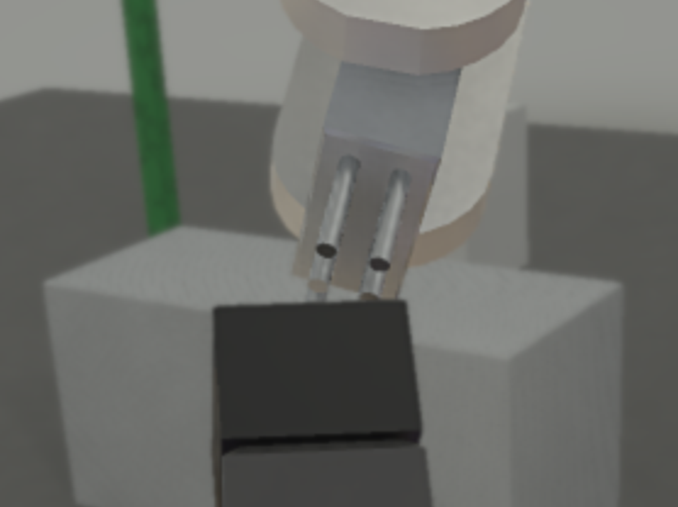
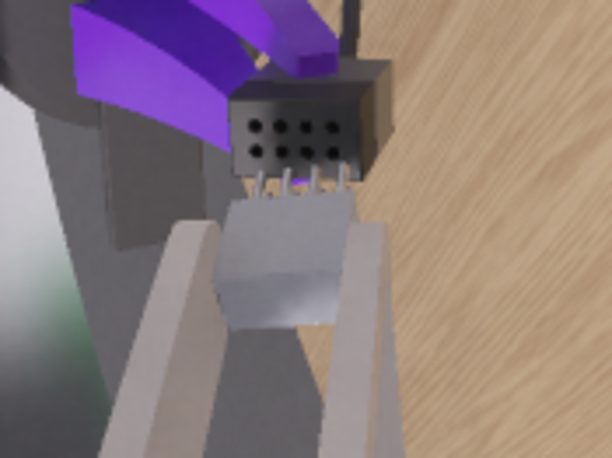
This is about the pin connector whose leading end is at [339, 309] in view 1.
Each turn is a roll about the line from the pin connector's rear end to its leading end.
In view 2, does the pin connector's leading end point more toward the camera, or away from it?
away
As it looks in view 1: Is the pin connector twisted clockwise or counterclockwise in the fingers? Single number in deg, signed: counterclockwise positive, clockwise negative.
-6
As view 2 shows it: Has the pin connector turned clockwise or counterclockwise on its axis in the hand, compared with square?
counterclockwise
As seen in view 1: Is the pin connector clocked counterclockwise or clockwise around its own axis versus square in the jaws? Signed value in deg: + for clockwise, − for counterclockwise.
6
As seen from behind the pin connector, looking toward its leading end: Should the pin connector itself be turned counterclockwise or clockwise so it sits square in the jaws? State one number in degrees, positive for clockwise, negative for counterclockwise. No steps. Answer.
6
